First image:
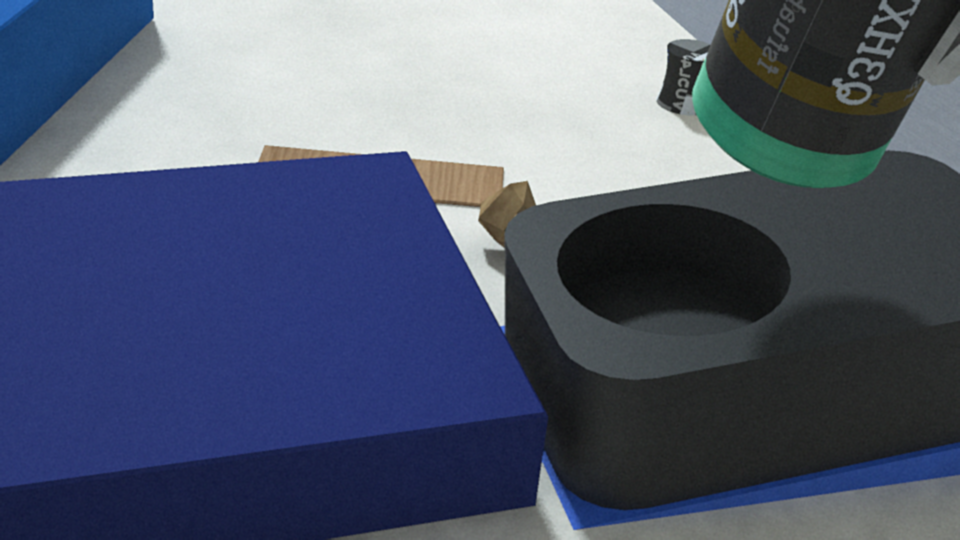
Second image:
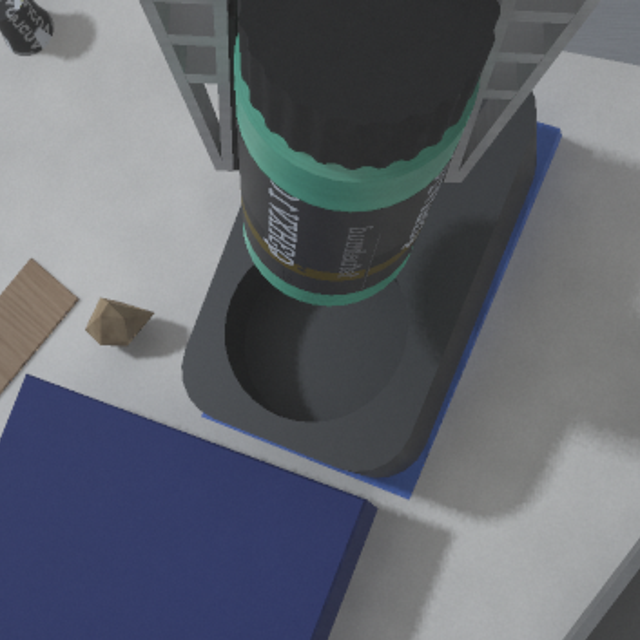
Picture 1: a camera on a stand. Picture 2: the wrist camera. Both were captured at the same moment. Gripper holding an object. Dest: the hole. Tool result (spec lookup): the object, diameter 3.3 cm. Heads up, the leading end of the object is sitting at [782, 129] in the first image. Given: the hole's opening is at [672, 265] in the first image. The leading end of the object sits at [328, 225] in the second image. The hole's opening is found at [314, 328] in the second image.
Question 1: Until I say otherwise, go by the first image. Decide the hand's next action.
Tilt the object's rear end 14° left and 7° away from the camera, pivoting on its leading end. Move the object 1.60 cm left and 0.50 cm towards the camera. Then guide it straight in.
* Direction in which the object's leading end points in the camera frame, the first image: [-0.21, 0.69, 0.69]
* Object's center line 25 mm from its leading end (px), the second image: [338, 169]
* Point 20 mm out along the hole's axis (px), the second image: [291, 309]
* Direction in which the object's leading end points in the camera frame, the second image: [-0.02, 0.11, 0.99]
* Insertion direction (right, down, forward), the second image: [0.25, 0.04, 0.97]
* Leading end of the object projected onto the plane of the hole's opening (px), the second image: [353, 262]
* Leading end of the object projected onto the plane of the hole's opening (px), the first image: [764, 259]
